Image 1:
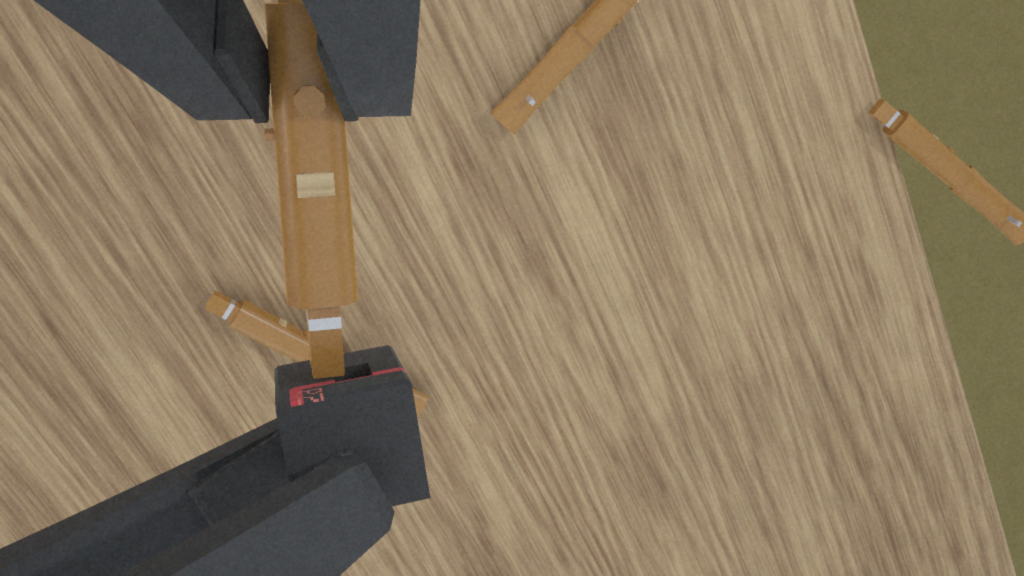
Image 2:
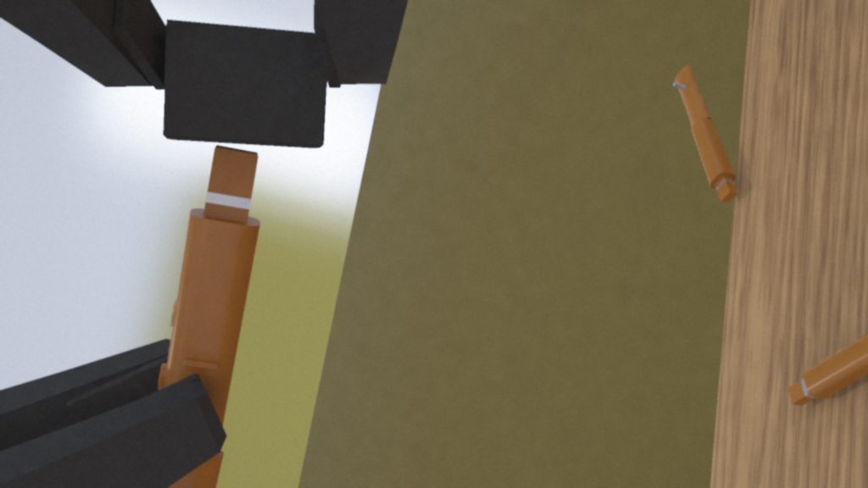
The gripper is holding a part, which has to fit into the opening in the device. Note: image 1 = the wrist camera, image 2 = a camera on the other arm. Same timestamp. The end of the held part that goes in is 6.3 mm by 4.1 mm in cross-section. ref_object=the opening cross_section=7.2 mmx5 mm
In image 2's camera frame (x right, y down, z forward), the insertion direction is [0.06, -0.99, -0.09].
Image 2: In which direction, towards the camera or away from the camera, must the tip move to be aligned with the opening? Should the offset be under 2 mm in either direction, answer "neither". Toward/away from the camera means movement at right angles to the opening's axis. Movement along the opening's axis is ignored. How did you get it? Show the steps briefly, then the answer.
Image 2: tip at (237, 149), opening at (232, 143)
Image 1: tip at (327, 369), opening at (351, 372)
Let g be the gap along the axis, d the offset away from image 2's camera, and s the offset to the right in image 2
s ≈ 0.7 mm
In image 2 it looks 0.8 mm out along the axis: 1.0 g + 0.01 d = 0.8
In image 1 it looks -3.1 mm across the axis (right is positive): 1.0 d - 0.04 s = -3.1
Solving: g = 0.8 mm, d = -3.1 mm
So: Away

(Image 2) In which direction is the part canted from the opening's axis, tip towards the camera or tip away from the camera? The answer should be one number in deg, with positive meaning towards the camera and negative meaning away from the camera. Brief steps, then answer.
If it were straight, the part would be seen about 90° from end-on
It's seen about 95° from end-on
Its back end leans 95 - 90 = 5° away from the camera, so its tip points towards the camera
So: +5

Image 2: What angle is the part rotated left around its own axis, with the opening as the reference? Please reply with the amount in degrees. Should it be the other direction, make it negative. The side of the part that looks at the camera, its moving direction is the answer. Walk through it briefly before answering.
Across its tip, its midline runs from (215, 145) to (258, 153)
Matched to the opening, that would run from (215, 145) to (258, 153)
So it's rolled about 0°
So: 0

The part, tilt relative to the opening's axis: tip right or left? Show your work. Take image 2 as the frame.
Tip at (237, 149)
30 mm back along its center line: (204, 344)
If it were straight, that would be at (229, 351)
The difference has a component of 25.5 px left
At about 6.84 px/mm, that's 25.5 / 6.84 = 3.7 mm
Its back end leans asin(3.7 / 30) = 7° that way, so its tip points right
So: Right

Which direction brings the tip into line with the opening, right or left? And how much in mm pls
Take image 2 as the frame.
Left, 0.7 mm

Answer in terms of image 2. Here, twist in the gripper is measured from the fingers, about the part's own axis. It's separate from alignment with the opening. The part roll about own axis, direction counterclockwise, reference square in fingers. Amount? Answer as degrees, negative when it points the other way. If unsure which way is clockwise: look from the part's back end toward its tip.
+13

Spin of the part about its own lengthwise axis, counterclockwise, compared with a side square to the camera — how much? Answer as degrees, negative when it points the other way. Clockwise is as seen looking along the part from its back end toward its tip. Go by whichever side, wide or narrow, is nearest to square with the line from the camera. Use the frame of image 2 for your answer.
0
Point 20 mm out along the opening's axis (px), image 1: (325, 224)
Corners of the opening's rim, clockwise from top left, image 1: (331, 369), (367, 362), (372, 375), (334, 382)
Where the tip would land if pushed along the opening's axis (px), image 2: (237, 143)
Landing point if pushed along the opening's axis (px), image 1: (328, 375)
